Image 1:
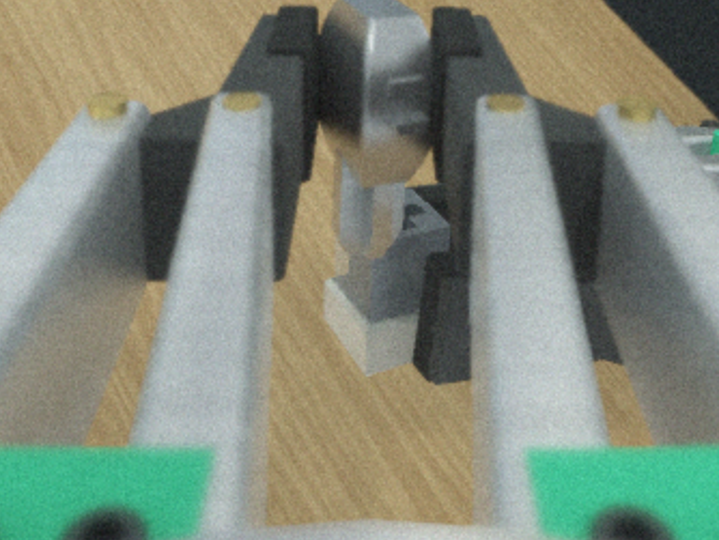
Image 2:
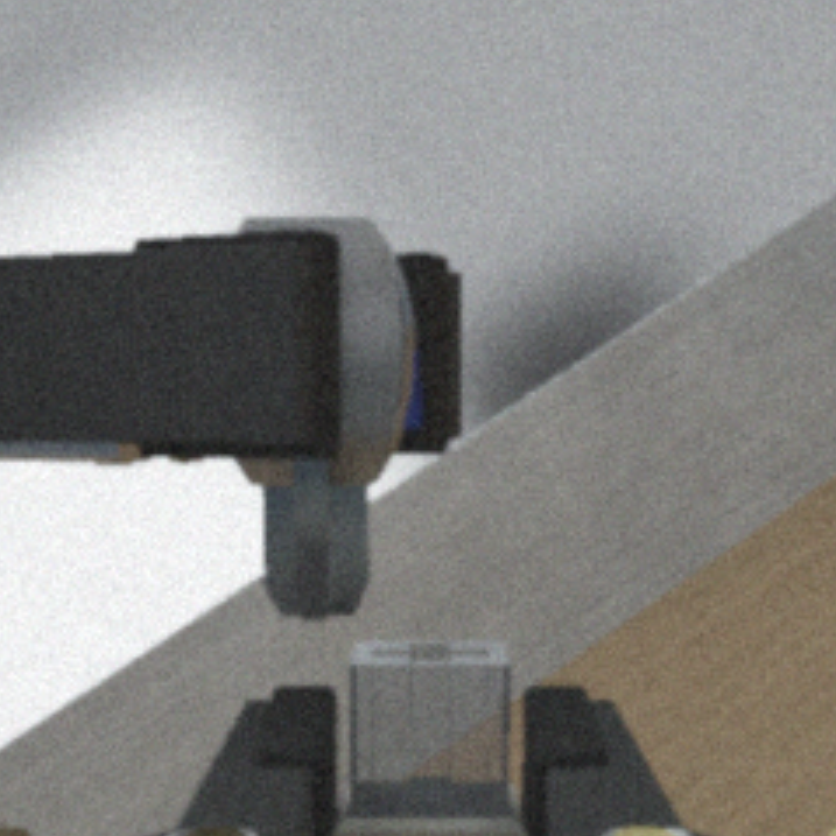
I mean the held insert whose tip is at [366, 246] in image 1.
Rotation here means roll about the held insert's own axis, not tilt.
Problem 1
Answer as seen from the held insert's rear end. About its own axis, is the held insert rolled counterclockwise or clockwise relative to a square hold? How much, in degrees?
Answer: 23.9 deg counterclockwise
